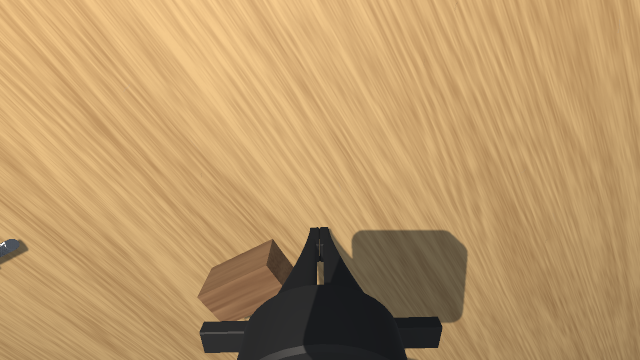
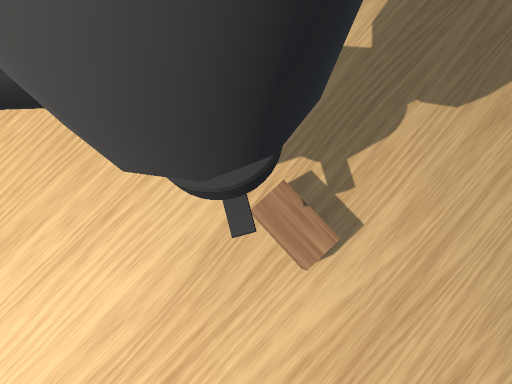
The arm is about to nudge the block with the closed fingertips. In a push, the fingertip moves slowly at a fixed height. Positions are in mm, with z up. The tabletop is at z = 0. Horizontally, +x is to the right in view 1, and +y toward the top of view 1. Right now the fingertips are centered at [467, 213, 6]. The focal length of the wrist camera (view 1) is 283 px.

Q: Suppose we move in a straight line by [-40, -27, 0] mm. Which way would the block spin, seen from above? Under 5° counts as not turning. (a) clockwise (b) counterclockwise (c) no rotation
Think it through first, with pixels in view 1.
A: The push goes from [319, 235] to [261, 268].
In view 1, it goes mostly left.
The center of mass is at [248, 281]. Projected to the push's height, it's at [251, 274].
The push's line passes through the center of mass.
Pushing left, through the center of mass, slides it with almost no turn.
Answer: c

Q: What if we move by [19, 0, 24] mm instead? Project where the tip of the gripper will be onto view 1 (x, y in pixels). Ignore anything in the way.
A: [352, 259]

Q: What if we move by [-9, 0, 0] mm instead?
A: [305, 235]

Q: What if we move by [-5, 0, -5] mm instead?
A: [312, 230]

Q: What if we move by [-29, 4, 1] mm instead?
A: [275, 231]

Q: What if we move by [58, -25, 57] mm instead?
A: [433, 338]
